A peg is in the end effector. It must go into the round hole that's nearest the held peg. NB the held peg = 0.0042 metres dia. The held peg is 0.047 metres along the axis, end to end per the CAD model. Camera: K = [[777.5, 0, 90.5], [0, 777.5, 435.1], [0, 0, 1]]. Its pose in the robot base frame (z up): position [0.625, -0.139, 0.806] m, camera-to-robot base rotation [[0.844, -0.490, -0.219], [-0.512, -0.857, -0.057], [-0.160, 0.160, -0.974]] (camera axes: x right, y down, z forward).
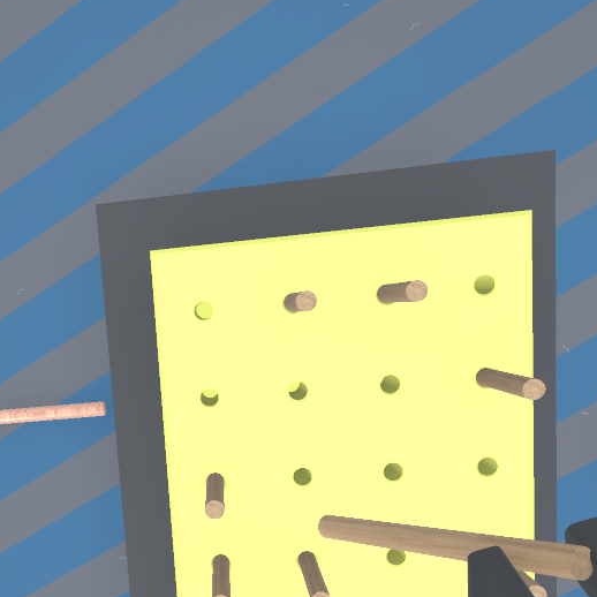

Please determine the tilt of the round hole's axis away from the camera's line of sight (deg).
13.5 deg
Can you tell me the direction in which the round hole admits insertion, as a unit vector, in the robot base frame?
[0.00, 0.00, -1.00]
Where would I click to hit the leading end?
[327, 526]
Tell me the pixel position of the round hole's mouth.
[302, 477]
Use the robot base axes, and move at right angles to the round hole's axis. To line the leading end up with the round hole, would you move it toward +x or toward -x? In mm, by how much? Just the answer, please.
-x, 0.3 mm
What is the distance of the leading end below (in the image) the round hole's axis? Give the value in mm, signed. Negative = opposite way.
-2.5
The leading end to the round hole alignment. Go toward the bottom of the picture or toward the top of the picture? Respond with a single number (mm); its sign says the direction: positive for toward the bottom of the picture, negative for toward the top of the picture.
2.5
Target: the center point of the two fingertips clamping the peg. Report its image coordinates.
[534, 557]
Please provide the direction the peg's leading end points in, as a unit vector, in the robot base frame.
[-0.53, 0.13, -0.84]
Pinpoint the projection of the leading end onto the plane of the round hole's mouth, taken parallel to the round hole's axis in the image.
[297, 466]
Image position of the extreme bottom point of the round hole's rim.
[302, 485]
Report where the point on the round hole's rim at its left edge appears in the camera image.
[293, 476]
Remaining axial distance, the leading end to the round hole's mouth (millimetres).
Unclear from nearly end-on: roughly 42 to 63 mm. A look from the side would settle it.
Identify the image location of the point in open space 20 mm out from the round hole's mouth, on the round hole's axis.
[312, 496]
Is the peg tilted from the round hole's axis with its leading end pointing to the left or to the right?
Left
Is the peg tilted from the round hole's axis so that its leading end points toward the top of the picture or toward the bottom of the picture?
Down
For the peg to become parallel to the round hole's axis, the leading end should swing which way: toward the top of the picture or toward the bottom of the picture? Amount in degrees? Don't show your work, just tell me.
Up, 9.4 deg
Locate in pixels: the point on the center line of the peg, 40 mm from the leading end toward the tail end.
[528, 555]
